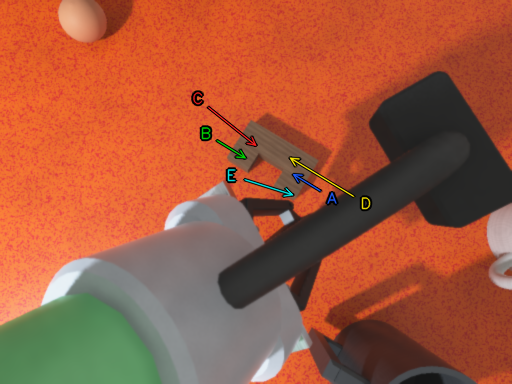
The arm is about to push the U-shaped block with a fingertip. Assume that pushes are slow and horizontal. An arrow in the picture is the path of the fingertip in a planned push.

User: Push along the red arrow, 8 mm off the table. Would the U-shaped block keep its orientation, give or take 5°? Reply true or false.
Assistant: true
